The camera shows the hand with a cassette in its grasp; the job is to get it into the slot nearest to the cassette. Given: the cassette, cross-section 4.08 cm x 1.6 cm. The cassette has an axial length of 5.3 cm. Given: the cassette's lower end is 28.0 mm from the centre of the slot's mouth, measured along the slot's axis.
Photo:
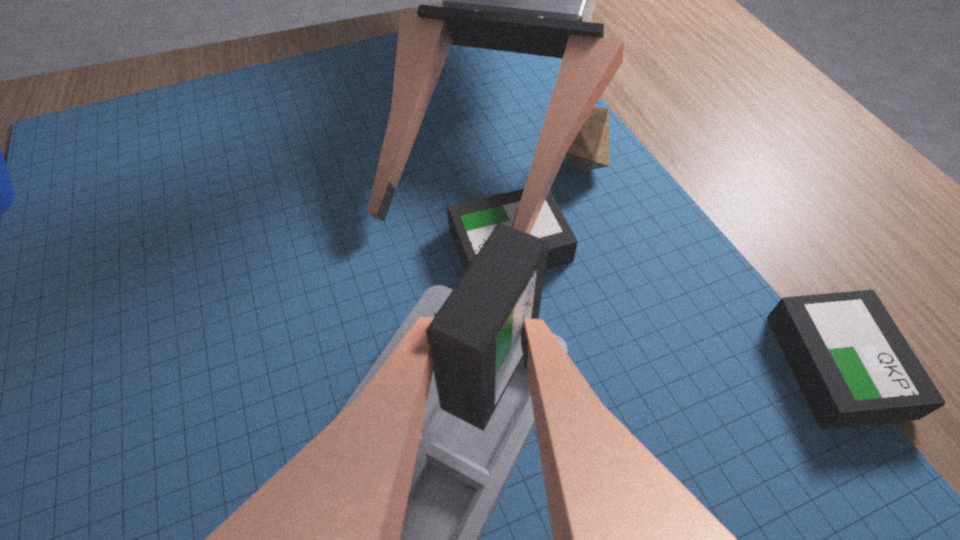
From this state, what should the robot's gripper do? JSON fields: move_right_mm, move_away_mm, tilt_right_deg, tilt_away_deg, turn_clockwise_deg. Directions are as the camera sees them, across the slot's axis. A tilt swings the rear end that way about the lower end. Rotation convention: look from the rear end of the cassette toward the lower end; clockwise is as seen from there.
{"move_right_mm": 0.0, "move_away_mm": 0.1, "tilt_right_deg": 0, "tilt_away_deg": 0, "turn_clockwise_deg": 0}

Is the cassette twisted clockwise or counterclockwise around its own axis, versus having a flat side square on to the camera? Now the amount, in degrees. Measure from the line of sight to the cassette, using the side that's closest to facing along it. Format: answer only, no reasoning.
27 deg clockwise

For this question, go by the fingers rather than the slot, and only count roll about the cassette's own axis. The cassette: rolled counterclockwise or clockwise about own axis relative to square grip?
Clockwise

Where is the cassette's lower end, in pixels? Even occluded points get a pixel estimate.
(490, 370)

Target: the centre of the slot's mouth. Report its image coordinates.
(490, 401)

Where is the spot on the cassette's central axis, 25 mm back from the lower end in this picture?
(490, 333)

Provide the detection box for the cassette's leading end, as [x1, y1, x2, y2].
[444, 318, 533, 428]

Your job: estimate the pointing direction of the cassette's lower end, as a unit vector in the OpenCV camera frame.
[0.02, 0.59, 0.80]

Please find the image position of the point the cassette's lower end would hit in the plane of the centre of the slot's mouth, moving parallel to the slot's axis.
(490, 402)

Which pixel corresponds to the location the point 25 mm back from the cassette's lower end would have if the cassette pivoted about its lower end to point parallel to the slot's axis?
(490, 334)
